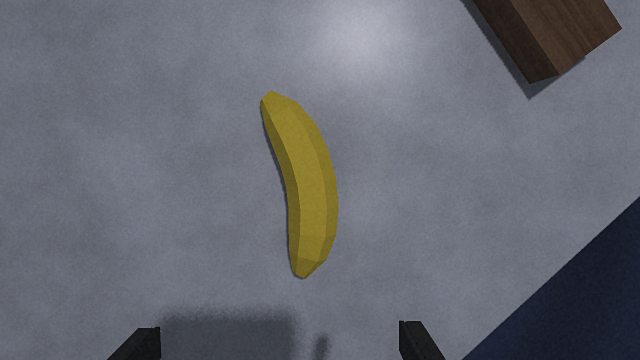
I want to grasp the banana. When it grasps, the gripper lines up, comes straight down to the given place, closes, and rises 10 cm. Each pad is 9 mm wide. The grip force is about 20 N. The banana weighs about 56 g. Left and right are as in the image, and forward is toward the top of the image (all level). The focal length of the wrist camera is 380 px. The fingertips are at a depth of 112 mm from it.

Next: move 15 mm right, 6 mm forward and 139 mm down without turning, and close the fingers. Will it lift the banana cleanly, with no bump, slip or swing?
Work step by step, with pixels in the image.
Open fingertips: [267, 228] and [373, 225]
Their height above the table: 2 mm
Way in: clear.
The fingers overlap it by 24 mm from their tips.
Width at the pads: 30 mm
Once gripped, the pads press on it head-on.
Weight: about 56 g
Center of mass: [304, 183], 30 mm horizontally from the middle of where it's gripped
The pads can hold that.
Answer: Yes
